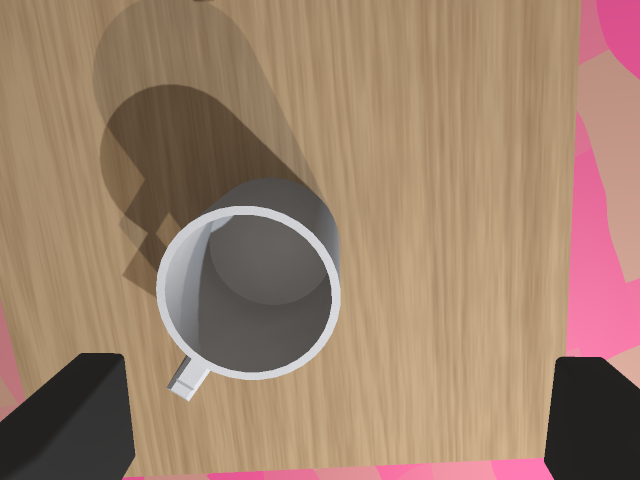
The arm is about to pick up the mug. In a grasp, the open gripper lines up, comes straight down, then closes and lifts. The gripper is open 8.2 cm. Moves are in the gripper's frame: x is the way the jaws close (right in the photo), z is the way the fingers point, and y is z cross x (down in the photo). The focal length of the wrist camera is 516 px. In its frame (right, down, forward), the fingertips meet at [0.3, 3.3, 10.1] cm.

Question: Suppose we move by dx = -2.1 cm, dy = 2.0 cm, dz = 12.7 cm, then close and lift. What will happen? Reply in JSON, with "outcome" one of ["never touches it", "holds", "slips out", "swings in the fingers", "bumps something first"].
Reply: {"outcome": "bumps something first"}

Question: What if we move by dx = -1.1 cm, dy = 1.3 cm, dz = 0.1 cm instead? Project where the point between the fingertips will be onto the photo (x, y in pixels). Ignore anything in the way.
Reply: [282, 461]

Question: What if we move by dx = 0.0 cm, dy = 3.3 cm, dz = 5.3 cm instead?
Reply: [336, 408]

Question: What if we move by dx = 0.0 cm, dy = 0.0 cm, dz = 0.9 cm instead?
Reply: [336, 386]

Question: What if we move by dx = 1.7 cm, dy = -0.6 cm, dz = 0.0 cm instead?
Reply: [426, 382]

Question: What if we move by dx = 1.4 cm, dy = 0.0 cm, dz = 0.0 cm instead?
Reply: [410, 413]

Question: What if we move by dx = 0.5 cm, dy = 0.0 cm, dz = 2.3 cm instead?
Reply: [359, 355]
